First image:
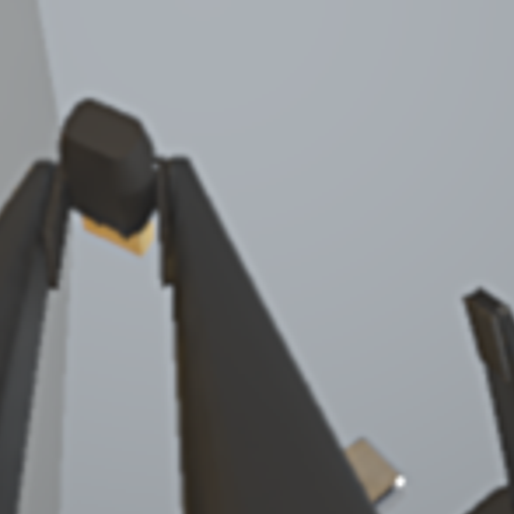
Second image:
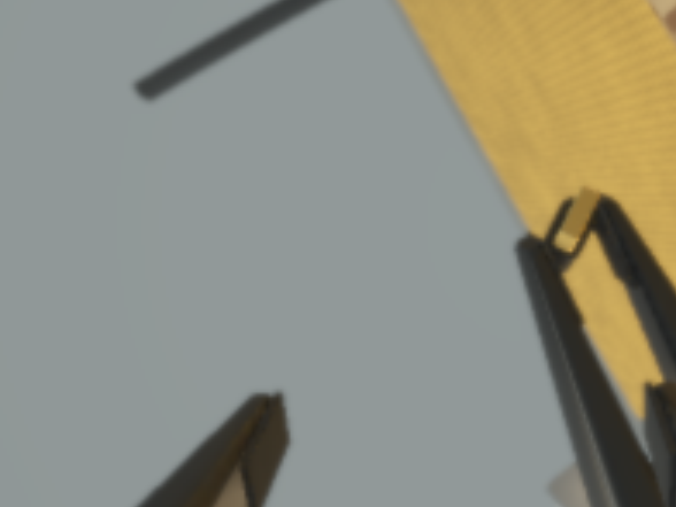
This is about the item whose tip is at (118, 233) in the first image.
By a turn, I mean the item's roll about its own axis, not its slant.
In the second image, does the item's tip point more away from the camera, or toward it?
toward
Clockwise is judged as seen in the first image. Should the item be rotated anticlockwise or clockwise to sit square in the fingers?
anticlockwise
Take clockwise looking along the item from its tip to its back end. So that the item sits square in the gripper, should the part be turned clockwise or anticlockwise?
clockwise
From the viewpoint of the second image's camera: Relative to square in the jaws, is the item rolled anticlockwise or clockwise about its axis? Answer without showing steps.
anticlockwise
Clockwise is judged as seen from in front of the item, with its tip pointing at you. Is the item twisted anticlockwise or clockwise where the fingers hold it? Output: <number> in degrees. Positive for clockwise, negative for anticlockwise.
-29
